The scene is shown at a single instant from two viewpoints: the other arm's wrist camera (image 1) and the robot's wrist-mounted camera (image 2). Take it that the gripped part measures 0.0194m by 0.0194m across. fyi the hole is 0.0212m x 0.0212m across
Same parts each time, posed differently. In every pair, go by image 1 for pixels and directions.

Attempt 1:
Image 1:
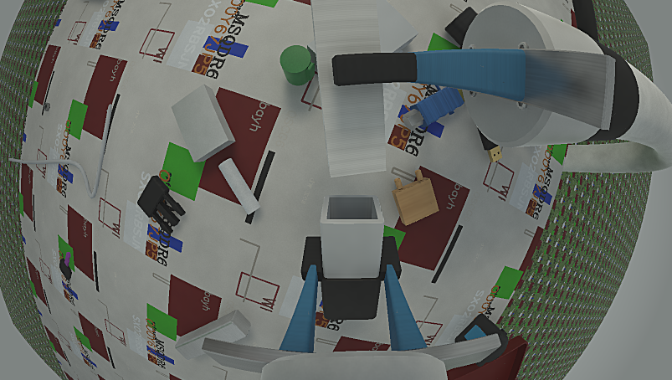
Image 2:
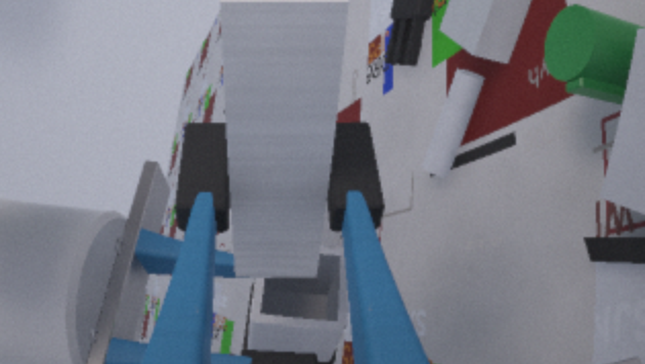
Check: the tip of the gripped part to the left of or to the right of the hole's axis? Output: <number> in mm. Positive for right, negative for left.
+0.8

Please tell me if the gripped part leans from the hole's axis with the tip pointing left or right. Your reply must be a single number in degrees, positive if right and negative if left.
+5
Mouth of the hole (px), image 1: (351, 207)
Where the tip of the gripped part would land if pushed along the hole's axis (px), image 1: (353, 217)
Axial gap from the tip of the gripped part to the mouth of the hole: 23.1 mm

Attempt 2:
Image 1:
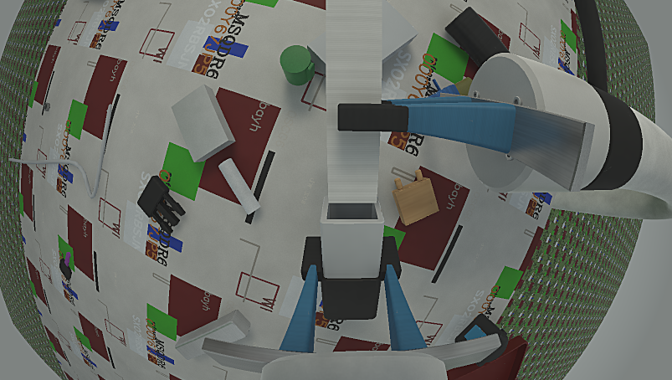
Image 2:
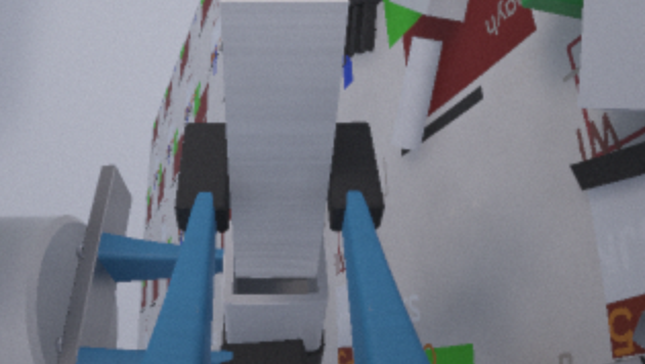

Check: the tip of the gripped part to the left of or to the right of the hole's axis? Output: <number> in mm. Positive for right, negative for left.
0.0

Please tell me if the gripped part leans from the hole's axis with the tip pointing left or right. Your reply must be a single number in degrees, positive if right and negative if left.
0
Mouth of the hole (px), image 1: (351, 207)
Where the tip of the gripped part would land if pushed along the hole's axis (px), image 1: (351, 207)
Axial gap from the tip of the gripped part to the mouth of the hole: 7.1 mm

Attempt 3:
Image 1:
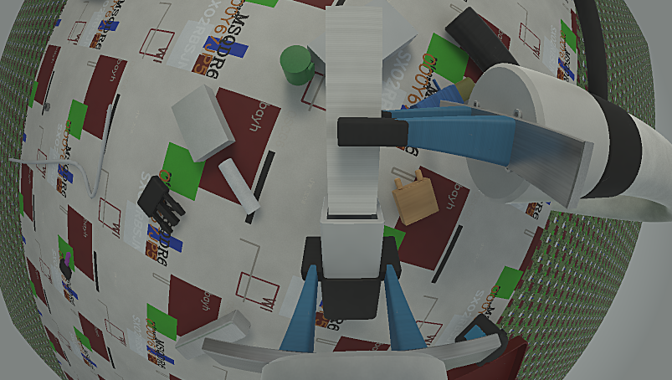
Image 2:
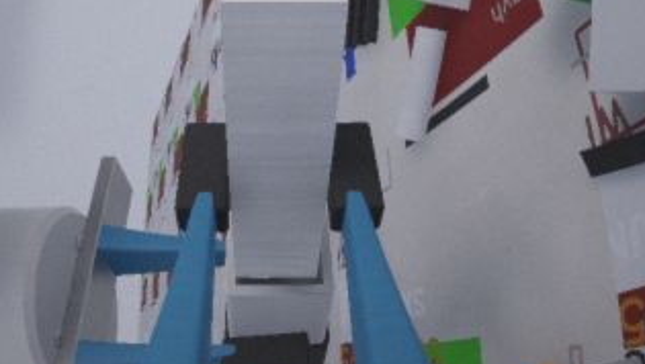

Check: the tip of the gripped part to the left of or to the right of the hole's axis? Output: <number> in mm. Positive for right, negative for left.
0.0

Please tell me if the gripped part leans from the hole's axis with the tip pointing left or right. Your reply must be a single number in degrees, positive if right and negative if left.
0
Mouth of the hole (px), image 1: (351, 207)
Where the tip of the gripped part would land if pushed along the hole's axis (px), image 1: (351, 208)
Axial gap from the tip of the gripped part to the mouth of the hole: 2.3 mm

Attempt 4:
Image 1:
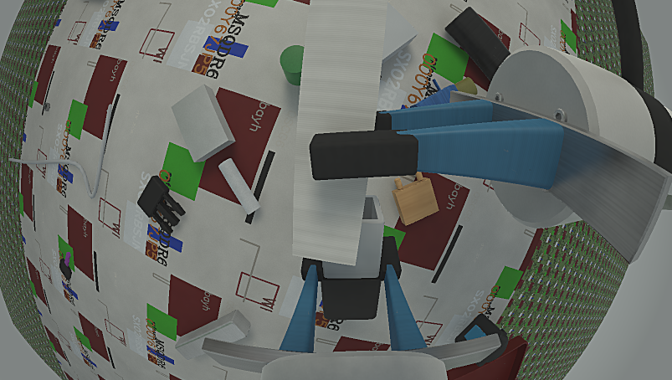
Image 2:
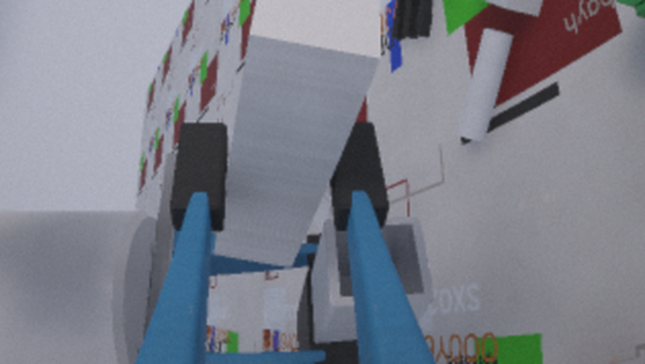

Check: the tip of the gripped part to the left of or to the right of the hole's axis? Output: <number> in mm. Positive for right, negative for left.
-8.7

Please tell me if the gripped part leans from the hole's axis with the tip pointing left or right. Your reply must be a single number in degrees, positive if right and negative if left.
-6
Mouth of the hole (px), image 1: (351, 207)
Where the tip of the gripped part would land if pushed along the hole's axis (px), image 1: (329, 249)
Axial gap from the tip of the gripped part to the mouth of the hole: 2.1 mm
